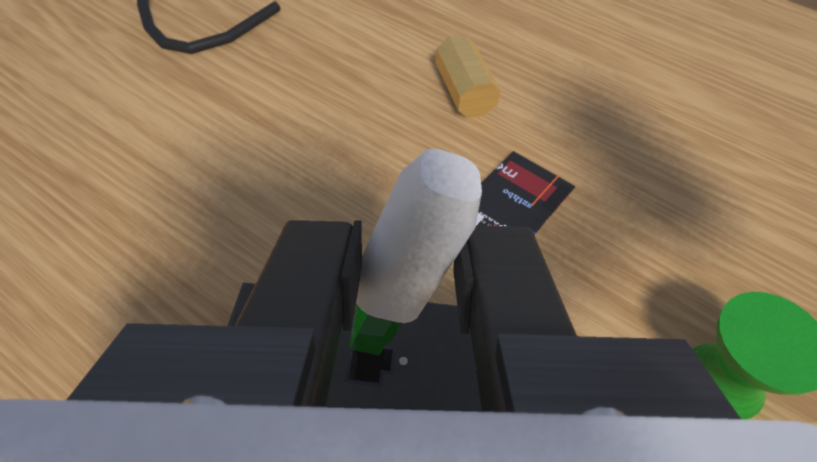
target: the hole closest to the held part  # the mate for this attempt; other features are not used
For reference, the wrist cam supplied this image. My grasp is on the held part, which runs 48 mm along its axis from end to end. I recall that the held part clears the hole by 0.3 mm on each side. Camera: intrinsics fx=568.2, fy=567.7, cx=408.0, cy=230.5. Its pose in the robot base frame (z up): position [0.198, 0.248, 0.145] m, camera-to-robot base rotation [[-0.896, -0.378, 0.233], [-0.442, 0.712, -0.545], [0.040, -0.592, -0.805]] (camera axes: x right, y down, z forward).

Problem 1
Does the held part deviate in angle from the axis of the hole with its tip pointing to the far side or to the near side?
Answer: Near side

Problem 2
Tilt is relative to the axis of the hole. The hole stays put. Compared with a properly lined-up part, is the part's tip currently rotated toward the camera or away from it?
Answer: The tip is rotated 2° toward the camera.
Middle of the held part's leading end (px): x=366, y=329

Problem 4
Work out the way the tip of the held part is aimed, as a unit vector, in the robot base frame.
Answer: [0.22, 0.24, -0.95]

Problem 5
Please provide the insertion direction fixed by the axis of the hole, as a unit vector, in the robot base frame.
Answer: [-0.03, 0.08, -1.00]
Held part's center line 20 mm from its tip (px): x=395, y=275
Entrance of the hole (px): x=367, y=357
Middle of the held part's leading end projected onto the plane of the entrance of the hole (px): x=366, y=357

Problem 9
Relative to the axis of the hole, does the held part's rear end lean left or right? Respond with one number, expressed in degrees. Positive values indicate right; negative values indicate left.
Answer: 17

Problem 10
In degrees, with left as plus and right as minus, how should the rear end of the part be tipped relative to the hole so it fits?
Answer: +17°
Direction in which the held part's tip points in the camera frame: [-0.34, 0.65, 0.68]

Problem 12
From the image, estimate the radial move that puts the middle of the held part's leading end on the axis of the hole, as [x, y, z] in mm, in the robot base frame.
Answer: [-0.1, -0.1, 0.0]
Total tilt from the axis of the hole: 17°
